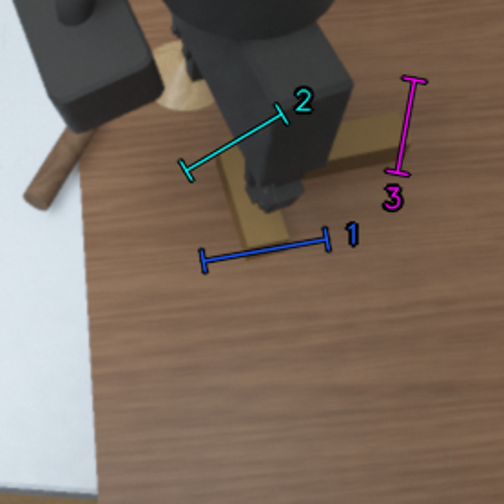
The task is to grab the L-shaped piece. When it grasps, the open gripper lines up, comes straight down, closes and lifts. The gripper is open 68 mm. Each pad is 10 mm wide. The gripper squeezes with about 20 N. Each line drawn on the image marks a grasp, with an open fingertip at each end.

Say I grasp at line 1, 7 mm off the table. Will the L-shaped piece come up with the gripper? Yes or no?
Yes
